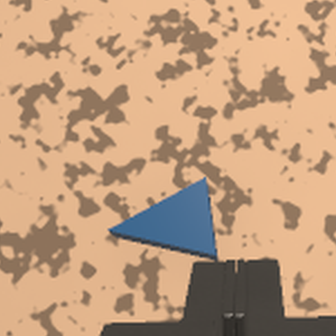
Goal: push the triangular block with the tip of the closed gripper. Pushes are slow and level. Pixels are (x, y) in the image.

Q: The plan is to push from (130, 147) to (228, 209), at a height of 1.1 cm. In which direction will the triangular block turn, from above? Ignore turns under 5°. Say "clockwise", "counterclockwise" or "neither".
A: clockwise
